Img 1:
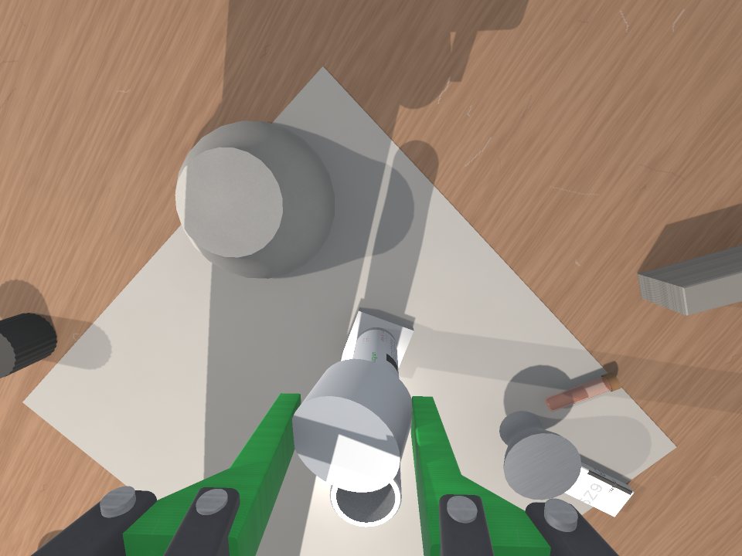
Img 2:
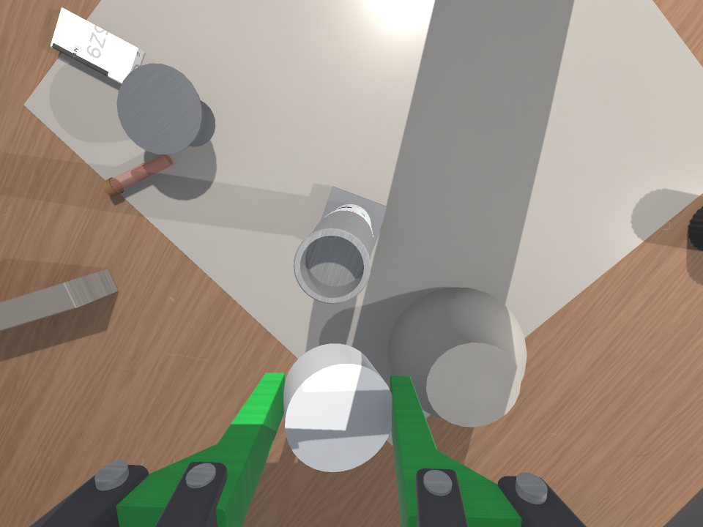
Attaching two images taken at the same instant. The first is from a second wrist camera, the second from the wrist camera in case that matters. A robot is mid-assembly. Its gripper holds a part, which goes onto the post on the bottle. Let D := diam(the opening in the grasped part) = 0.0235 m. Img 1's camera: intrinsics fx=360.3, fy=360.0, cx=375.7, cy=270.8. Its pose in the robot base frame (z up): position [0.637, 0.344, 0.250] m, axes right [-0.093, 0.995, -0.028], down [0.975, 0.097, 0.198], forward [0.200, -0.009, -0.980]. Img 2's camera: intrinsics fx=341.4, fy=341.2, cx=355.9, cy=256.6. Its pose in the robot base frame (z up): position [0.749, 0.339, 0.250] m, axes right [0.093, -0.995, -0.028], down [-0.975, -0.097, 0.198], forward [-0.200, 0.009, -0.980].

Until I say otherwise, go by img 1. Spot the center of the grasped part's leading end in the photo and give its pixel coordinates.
[364, 402]
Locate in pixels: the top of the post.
[365, 497]
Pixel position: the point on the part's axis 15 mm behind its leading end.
[344, 443]
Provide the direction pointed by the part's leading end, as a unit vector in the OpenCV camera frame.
[0.29, -0.31, 0.90]
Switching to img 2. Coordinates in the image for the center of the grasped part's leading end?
[331, 389]
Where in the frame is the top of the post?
[331, 267]
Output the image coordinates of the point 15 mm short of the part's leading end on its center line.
[341, 416]
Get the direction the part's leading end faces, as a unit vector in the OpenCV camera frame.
[-0.24, -0.07, 0.97]
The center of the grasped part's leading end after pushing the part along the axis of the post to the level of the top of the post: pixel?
[332, 380]
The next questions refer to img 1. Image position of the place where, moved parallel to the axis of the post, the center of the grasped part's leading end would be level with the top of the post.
[365, 392]
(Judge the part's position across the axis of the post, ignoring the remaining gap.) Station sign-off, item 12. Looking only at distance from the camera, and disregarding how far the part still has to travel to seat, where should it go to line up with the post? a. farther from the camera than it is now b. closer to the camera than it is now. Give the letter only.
a
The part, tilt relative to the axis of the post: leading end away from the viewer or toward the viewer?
Toward
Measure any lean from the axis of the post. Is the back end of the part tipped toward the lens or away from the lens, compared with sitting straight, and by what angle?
Away from the lens, 9°
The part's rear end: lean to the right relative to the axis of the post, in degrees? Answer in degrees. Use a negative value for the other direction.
-15
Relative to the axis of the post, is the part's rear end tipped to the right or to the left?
Left
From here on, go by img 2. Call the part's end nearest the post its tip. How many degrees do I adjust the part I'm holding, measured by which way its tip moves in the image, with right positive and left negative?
13°
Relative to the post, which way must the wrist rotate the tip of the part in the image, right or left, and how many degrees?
Right, 13 degrees
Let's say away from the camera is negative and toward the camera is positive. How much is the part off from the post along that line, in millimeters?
-34 mm
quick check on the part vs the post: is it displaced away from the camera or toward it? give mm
away from the camera, 34 mm
